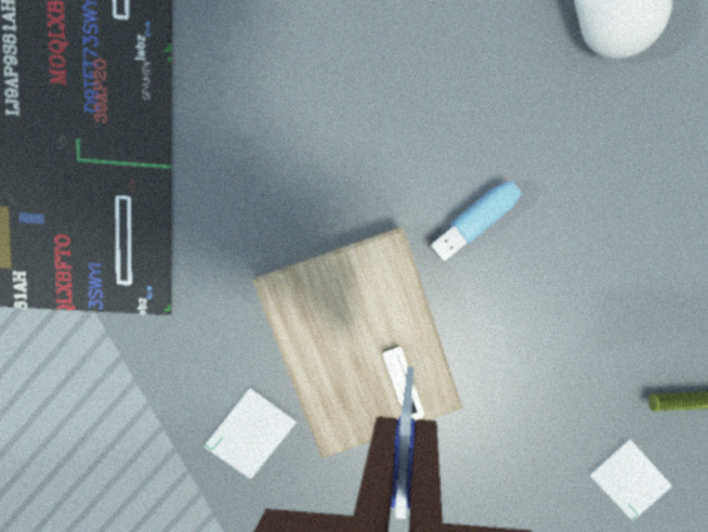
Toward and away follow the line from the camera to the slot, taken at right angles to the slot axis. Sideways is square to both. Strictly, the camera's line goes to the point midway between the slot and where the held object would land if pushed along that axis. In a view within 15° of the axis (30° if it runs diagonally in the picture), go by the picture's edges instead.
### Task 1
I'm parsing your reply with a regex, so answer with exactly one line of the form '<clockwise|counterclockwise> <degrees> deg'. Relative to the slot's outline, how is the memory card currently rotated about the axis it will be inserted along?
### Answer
clockwise 21 deg
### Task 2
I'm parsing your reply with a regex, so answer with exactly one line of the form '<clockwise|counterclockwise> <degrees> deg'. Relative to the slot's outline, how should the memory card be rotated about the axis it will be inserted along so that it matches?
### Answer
counterclockwise 21 deg
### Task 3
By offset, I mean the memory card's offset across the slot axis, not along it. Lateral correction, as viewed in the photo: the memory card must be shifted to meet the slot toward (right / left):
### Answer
Right
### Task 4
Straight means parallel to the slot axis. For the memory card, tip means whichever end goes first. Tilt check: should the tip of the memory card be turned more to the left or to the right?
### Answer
left
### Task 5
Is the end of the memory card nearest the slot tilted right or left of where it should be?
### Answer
right
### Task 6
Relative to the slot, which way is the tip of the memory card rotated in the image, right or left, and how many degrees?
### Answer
Right, 9 degrees
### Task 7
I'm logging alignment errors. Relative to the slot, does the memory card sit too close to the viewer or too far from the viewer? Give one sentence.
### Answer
It sits too close to the viewer.
